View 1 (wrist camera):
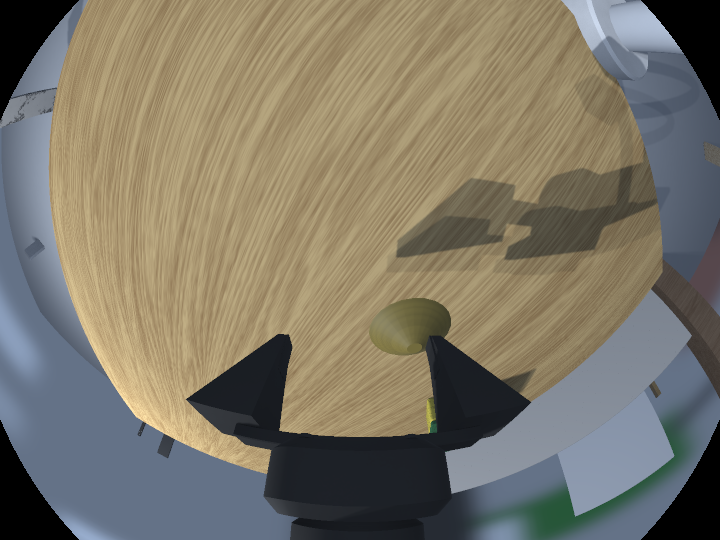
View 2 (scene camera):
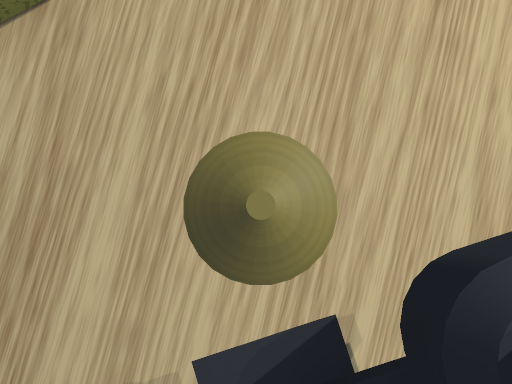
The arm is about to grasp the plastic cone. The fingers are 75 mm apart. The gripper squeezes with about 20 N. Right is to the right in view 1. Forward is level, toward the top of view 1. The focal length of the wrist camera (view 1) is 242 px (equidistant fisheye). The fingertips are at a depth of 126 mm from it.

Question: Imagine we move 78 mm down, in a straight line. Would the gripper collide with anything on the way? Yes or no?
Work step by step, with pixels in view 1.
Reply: Path of the gripper's tip: (359, 343) to (359, 266)
Height above the table: 55 mm to -23 mm
After 56 mm, a finger hits the table at (306, 276).
Answer: Yes
